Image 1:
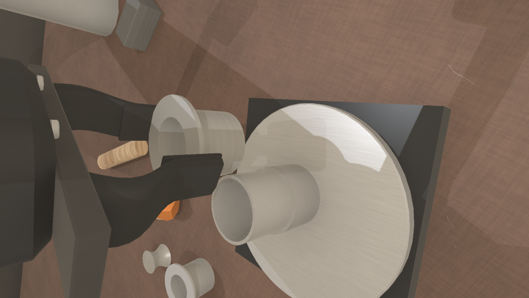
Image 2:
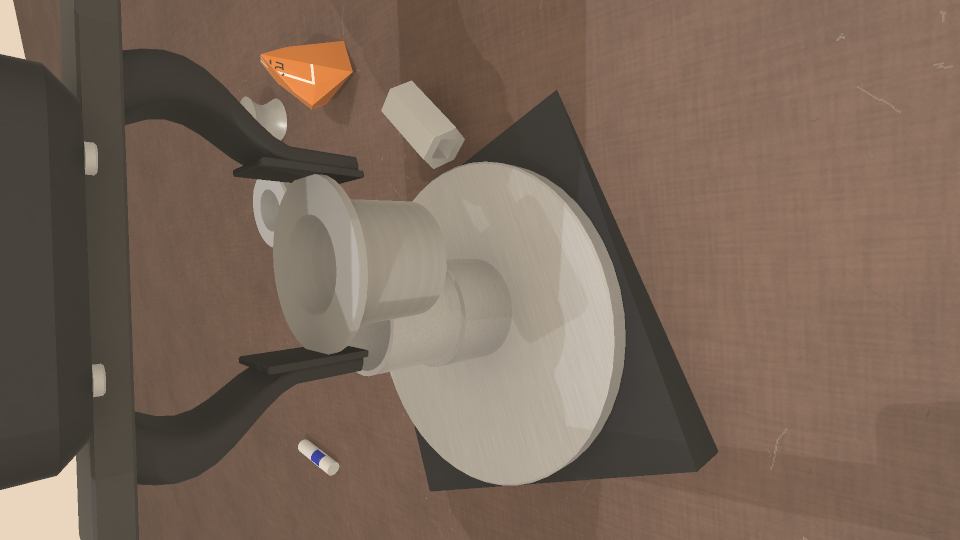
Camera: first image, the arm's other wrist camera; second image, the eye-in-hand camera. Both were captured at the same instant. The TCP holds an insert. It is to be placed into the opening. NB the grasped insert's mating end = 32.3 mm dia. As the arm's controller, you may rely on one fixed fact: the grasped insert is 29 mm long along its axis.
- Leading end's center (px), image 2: (408, 258)
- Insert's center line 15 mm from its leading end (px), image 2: (362, 261)
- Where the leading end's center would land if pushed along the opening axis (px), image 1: (225, 143)
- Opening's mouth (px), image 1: (231, 209)
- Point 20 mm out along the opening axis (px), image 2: (303, 328)
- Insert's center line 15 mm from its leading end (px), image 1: (199, 144)
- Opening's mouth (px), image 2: (361, 321)

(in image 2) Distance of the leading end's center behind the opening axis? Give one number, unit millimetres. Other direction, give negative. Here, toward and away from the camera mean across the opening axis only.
-30
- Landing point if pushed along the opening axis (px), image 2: (413, 258)
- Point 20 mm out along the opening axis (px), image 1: (197, 218)
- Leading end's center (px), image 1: (223, 143)
